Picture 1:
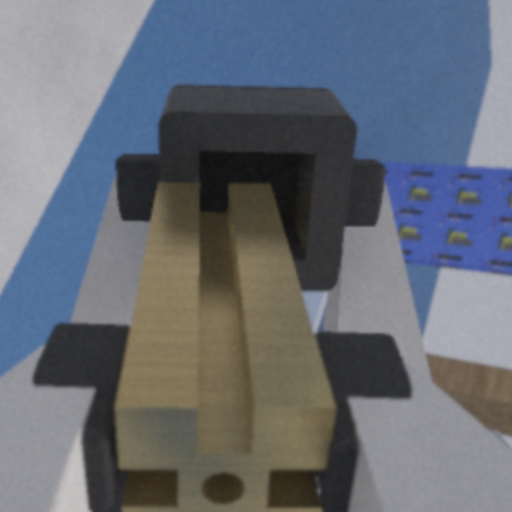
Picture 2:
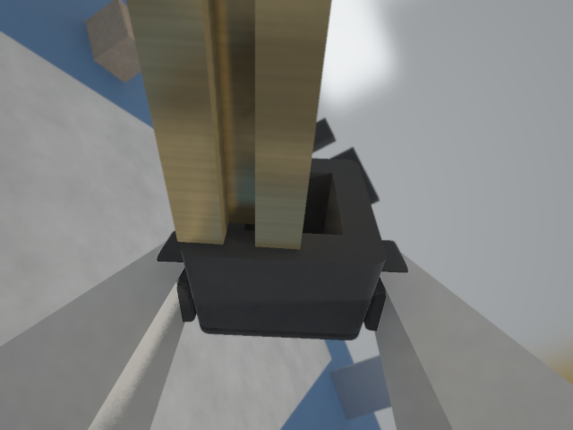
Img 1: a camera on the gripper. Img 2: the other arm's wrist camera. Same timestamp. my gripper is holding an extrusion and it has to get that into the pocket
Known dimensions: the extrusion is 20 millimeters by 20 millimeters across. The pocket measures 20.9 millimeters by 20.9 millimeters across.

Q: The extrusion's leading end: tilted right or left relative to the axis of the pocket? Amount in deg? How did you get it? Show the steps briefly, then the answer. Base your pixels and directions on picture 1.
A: Leading end at (213, 234)
50 mm back along its center line: (219, 405)
If it were straight, that would be at (209, 409)
The difference has a component of 11.1 px right
At about 8.59 px/mm, that's 11.1 / 8.59 = 1.3 mm
Its rear end leans asin(1.3 / 50) = 1° that way, so its leading end points left
Answer: left, 1°
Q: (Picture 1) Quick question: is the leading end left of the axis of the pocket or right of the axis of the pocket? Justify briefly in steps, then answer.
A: Leading end at (213, 234), pocket at (253, 207)
Gap along the axis ≈ 0.8 mm
Pushed straight in, it lands at (213, 233)
Its miss has a component of 41.3 px left
Scale that way ≈ 5.41 px/mm
Offset = 41.3 / 5.41 = 7.6 mm
Answer: left
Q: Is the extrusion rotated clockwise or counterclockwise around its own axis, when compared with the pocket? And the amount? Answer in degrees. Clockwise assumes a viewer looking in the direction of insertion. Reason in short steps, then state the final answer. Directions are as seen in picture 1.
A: Across its leading end, its midline runs from (159, 234) to (266, 235)
Matched to the pocket, that would run from (159, 234) to (266, 235)
So it's rolled about 0°
Answer: 0°
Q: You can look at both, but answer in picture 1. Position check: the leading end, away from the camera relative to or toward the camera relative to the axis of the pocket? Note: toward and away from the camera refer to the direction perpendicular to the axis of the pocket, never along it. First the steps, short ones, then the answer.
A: Picture 1: leading end at (213, 234), pocket at (253, 207)
Picture 2: leading end at (246, 208), pocket at (285, 197)
Let g be the gap along the axis, d the offset away from picture 1's camera, and s the offset to the right in picture 1
s ≈ -7.6 mm
In picture 1 it looks 3.9 mm out along the axis: 0.37 g + 0.93 d + 0.08 s = 3.9
In picture 2 it looks -2.4 mm out along the axis: 0.81 g - 0.58 d + 0.05 s = -2.4
Solving: g = 0.8 mm, d = 4.5 mm
Answer: away
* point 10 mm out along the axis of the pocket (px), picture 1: (256, 229)
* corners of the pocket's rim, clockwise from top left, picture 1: (196, 150), (316, 153), (305, 260), (195, 258)
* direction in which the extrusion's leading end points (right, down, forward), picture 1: [-0.02, -0.46, 0.89]
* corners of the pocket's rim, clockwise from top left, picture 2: (241, 168), (332, 173), (343, 235), (225, 229)
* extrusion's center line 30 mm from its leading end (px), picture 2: (242, 21)
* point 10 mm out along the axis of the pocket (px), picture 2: (287, 153)
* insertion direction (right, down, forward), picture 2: [-0.04, 0.77, 0.64]
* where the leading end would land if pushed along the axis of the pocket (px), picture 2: (246, 211)
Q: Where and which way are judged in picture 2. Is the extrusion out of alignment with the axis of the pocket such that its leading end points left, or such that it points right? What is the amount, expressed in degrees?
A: left, 1°
